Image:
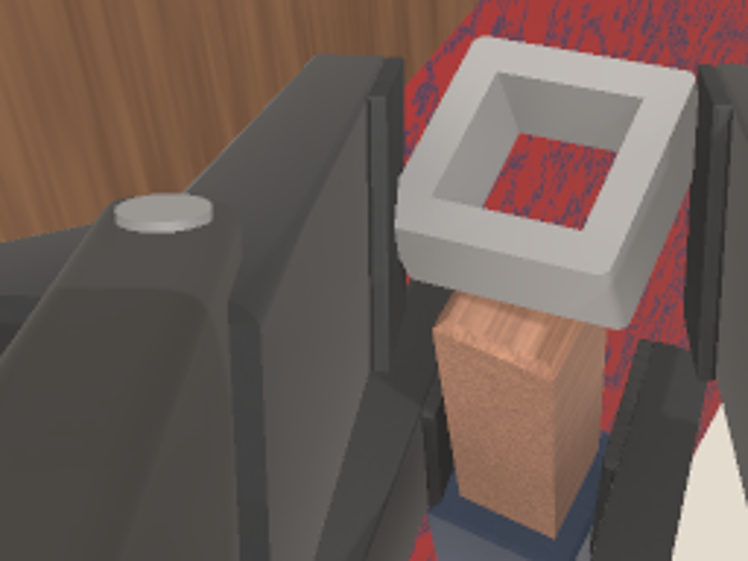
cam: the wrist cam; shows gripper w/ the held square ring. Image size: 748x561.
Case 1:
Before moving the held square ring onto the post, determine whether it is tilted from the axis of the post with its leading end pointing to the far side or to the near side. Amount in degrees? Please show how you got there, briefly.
If it were straight, the held square ring would be seen about 31° from end-on
It's seen about 38° from end-on
Its back end leans 38 - 31 = 7° to the far side, so its leading end points to the near side
So: near side, 7°

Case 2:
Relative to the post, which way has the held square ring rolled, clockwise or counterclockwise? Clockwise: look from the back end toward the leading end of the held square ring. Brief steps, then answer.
Across its leading end, its midline runs from (454, 184) to (670, 231)
Matched to the post, that would run from (457, 179) to (668, 237)
So it's rolled about 3° counterclockwise
So: counterclockwise

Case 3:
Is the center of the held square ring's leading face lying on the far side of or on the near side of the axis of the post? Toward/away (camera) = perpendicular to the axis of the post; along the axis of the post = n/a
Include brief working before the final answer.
Leading end at (559, 207), post at (521, 295)
Gap along the axis ≈ 2.5 mm
Pushed straight on, it lands at (559, 222)
Its miss has a component of 72.5 px to the far side
Scale that way ≈ 10.57 px/mm
Offset = 72.5 / 10.57 = 6.9 mm
So: far side

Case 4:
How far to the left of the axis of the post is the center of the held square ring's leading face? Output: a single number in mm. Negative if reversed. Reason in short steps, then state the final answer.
Leading end at (559, 207), post at (521, 295)
Gap along the axis ≈ 2.5 mm
Pushed straight on, it lands at (559, 222)
Its miss has a component of 39.2 px right
Scale that way ≈ 12.05 px/mm
Offset = 39.2 / 12.05 = 3.3 mm
So: -3.3

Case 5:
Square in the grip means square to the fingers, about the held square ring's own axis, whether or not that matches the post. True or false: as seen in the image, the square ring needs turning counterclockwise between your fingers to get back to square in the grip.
True

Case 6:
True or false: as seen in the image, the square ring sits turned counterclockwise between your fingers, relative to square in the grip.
False

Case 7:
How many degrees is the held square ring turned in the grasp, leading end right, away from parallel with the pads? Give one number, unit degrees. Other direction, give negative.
13

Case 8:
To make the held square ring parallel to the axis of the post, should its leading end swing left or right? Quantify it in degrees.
left, 12°

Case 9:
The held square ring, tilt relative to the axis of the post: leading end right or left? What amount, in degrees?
right, 12°
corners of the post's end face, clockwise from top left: (496, 231), (595, 272), (548, 363), (446, 319)
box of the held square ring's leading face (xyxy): [405, 96, 711, 334]
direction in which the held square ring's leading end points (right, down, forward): [0.22, 0.56, 0.80]
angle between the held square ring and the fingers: 55°
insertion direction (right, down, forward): [0.01, 0.48, 0.88]
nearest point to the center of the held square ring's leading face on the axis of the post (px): (521, 281)
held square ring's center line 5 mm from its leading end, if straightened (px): (559, 175)
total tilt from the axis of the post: 13°
